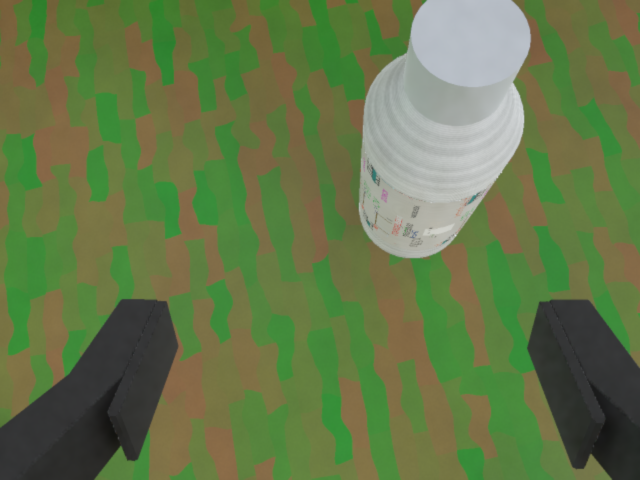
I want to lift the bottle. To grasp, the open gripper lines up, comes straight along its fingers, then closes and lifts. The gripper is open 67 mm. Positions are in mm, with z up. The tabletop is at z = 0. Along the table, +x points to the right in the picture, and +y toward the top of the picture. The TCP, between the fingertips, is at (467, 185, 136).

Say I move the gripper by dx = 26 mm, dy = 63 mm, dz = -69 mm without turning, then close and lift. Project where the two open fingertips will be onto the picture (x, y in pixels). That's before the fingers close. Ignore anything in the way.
(325, 163) and (523, 160)

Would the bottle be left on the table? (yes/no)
no

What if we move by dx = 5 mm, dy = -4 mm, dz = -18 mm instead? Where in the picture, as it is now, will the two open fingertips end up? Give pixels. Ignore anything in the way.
(222, 351) and (531, 353)

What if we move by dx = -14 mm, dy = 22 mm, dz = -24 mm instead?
(155, 244) and (429, 243)

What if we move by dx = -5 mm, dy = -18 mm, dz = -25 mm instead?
(179, 416) and (477, 420)

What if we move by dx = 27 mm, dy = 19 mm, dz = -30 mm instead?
(324, 262) and (596, 261)

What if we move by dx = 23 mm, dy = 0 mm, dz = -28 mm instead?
(307, 336) and (595, 338)

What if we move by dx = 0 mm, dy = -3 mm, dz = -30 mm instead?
(211, 348) and (491, 350)

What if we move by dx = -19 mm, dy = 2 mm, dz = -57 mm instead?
(173, 337) and (399, 339)
